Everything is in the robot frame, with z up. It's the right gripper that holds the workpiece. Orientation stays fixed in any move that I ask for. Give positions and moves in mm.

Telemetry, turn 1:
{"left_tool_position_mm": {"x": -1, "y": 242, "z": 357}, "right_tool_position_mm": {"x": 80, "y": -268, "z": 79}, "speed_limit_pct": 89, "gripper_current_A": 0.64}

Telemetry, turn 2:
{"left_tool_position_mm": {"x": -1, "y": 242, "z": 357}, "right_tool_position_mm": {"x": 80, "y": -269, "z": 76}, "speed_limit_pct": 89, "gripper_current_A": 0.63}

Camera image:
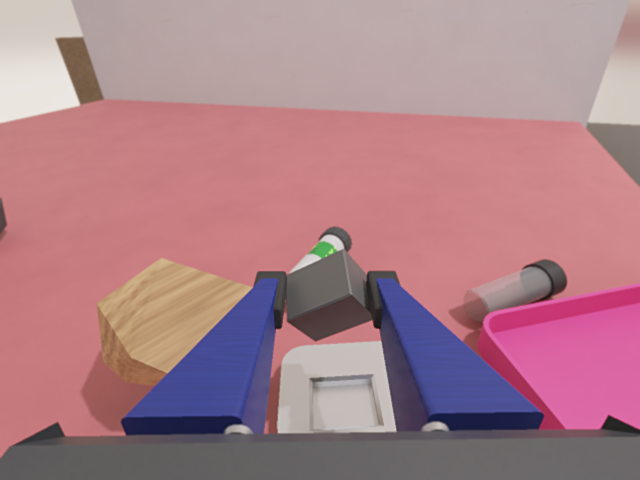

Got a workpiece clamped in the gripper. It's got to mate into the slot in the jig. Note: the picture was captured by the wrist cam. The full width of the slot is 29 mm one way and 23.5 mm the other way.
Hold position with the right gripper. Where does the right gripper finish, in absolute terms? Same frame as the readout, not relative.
{"x": 80, "y": -269, "z": 76}

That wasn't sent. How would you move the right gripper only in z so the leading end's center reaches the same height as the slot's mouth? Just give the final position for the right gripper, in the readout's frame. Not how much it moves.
{"x": 80, "y": -269, "z": 25}

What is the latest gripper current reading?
0.63 A
